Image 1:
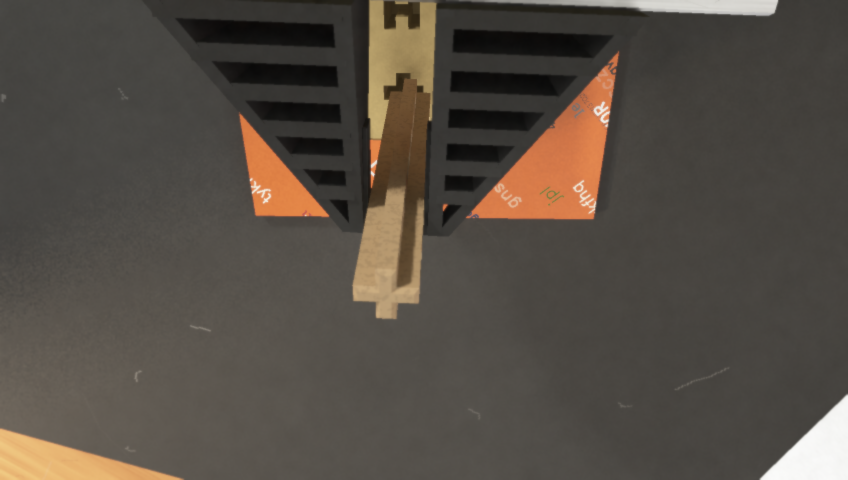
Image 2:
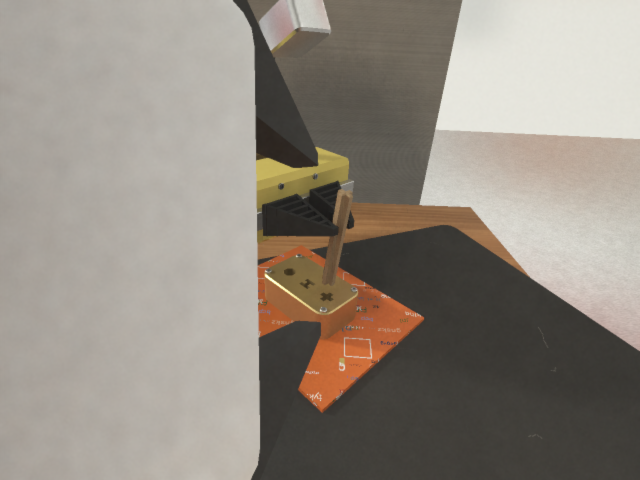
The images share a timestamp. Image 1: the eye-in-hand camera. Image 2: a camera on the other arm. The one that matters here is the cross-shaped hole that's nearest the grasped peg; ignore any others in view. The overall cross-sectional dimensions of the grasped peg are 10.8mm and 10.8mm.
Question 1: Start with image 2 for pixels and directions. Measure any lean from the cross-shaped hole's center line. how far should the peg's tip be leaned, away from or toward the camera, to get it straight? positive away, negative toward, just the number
-4°
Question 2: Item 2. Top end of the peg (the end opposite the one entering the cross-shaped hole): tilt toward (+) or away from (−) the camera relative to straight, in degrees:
4°
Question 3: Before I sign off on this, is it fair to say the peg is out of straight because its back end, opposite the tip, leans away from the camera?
No
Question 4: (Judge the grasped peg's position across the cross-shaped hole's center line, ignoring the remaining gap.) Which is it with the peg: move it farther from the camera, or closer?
Move it closer to the camera, 3.6 mm.
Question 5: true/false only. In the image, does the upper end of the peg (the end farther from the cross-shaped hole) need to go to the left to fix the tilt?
true
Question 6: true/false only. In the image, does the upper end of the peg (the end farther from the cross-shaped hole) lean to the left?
false
